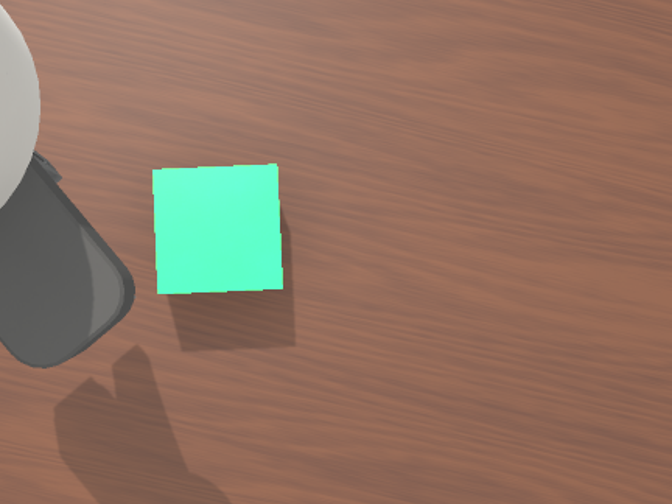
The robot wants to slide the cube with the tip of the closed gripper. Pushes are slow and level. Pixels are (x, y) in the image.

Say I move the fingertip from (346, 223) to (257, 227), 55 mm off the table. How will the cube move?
It slides along with almost no turn.
